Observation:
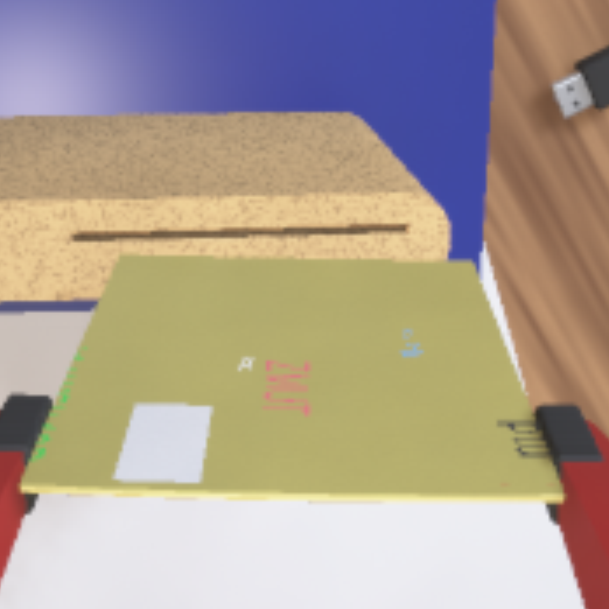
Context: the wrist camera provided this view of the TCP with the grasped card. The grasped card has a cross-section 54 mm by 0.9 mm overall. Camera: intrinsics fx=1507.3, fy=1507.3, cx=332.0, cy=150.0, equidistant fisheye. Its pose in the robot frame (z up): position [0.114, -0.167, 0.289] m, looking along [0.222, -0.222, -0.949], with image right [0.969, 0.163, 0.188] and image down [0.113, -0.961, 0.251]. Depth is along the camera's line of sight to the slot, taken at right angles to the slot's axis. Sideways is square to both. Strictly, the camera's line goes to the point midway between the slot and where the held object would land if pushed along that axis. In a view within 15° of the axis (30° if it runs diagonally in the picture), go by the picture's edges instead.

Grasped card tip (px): [296, 260]
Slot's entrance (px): [241, 234]
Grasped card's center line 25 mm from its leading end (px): [295, 310]
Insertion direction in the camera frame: [-0.19, -0.25, 0.95]
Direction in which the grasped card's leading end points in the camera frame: [-0.02, -0.20, 0.98]
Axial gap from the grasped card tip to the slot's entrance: 0.0132 m
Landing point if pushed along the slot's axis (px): [282, 234]
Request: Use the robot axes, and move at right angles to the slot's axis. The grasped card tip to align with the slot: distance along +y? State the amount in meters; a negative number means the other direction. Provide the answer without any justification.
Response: -0.0007
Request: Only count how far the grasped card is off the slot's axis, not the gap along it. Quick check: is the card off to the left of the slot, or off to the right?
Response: It's off to the right.
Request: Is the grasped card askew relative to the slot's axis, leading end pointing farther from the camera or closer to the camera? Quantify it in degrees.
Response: 6.9° farther
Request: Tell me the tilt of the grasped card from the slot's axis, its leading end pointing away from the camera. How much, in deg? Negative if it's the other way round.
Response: 6.9
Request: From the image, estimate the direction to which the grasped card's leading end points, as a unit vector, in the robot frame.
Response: [0.18, -0.03, -0.98]
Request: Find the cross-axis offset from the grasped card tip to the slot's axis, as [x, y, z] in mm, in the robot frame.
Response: [-6.6, -0.7, 0.0]
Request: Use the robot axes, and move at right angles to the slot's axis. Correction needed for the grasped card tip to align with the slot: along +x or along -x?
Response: -x
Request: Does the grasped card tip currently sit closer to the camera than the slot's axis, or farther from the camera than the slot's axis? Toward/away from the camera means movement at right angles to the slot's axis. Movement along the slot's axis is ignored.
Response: Farther
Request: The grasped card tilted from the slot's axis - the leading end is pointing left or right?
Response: Right
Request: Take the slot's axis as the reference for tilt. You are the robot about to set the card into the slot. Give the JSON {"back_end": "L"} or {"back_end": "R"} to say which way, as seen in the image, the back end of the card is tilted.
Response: {"back_end": "L"}
